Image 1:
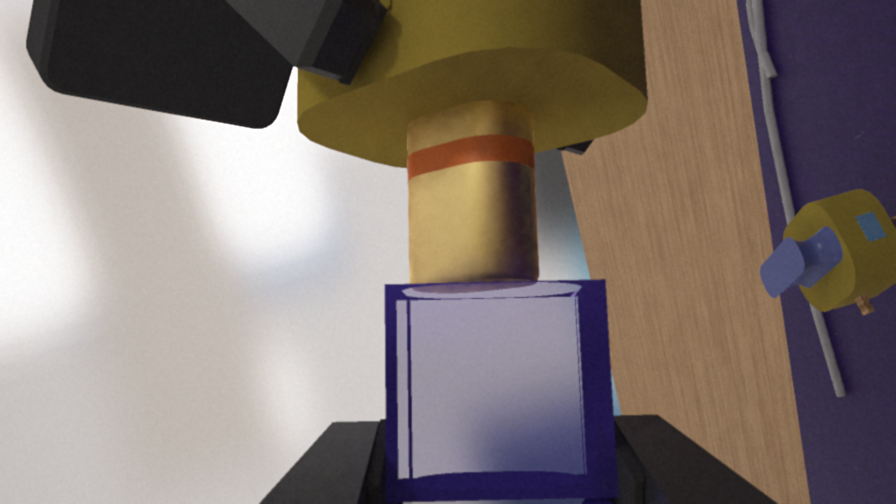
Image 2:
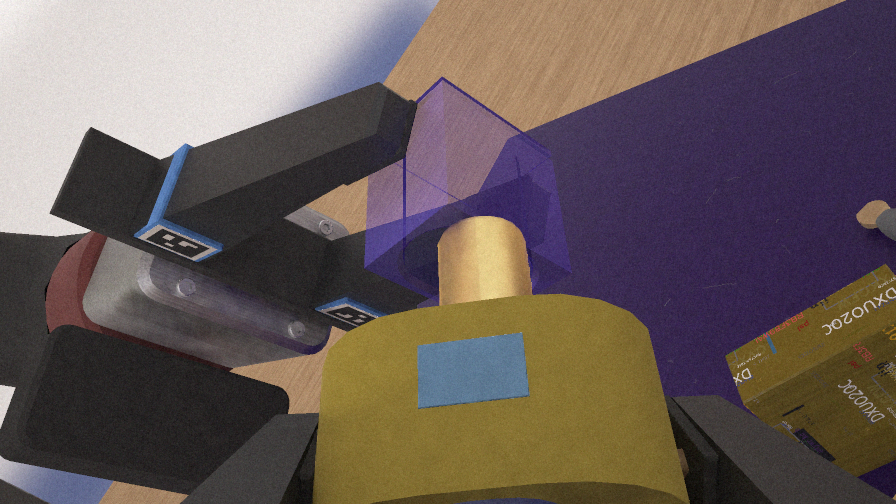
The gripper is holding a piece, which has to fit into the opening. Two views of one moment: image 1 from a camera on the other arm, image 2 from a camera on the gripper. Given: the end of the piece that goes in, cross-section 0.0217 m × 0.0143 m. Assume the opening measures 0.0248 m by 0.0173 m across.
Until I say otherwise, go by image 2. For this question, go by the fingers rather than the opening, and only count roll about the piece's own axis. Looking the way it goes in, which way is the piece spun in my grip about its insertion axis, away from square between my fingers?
Counterclockwise

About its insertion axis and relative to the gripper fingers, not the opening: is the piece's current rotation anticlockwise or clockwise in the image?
anticlockwise

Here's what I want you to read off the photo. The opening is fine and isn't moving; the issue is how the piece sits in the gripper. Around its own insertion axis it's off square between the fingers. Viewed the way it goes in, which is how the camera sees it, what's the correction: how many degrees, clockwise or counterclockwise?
9 degrees clockwise

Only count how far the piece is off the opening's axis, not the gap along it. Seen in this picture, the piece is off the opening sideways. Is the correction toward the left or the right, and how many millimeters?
Toward the left, 2.7 mm

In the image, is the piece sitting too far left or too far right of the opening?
Right

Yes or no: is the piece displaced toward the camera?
Yes

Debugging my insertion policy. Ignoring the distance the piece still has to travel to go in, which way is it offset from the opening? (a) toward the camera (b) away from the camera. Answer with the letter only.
a

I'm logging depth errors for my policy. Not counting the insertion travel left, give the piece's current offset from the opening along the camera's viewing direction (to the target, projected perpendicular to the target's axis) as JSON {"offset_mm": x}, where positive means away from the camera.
{"offset_mm": -5.9}

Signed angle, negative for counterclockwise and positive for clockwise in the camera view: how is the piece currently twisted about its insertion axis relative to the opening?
38°

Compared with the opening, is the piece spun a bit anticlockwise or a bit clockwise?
clockwise
